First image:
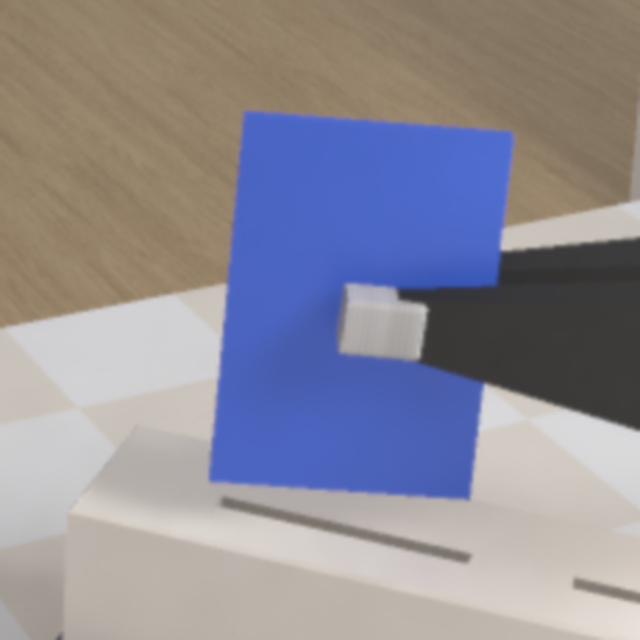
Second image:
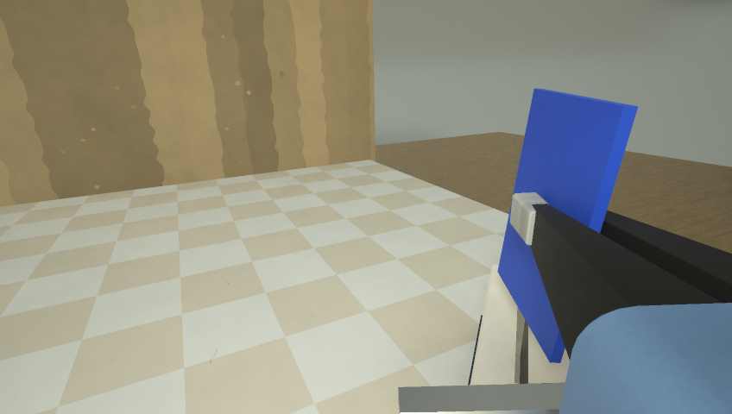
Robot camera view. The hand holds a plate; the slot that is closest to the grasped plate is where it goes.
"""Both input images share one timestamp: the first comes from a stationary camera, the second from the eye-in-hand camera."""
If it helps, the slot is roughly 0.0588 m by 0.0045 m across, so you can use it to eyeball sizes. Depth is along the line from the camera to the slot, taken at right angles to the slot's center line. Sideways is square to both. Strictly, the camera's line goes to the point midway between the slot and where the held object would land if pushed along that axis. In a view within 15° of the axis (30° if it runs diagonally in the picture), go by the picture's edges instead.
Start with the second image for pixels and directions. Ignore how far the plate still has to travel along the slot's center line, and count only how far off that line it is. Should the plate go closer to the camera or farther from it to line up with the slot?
Closer
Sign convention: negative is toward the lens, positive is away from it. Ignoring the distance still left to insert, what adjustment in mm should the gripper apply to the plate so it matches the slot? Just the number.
-1.0
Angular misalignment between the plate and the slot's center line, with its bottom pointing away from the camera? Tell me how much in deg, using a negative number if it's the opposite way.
0.7
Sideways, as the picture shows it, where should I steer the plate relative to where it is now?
Further right
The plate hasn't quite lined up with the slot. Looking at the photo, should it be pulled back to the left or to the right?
It should be pulled back to the right.
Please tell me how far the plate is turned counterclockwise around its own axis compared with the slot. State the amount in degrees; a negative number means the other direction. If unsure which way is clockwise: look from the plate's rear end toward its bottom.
20.8
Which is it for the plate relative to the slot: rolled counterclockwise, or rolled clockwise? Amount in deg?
counterclockwise, 20.8°
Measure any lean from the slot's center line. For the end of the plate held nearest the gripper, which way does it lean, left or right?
right
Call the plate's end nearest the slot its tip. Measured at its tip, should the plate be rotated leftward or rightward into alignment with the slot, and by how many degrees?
Rightward, 4.7°
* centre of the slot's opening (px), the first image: [341, 529]
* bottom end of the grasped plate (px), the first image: [339, 487]
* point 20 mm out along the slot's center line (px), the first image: [347, 448]
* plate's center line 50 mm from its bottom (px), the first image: [362, 275]
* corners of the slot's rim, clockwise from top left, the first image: [220, 495], [472, 553], [467, 564], [214, 505]
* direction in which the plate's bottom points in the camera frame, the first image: [-0.09, 0.98, 0.20]
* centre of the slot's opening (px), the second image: [522, 333]
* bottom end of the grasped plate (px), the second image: [523, 309]
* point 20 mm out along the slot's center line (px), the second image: [527, 291]
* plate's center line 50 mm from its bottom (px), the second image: [550, 194]
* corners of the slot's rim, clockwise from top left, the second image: [517, 295], [527, 297], [528, 386], [514, 382]
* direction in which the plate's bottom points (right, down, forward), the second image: [-0.04, 0.93, 0.37]
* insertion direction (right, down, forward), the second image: [0.03, 0.94, 0.33]
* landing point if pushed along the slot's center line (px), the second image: [520, 331]
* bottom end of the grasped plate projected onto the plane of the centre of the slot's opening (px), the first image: [336, 529]
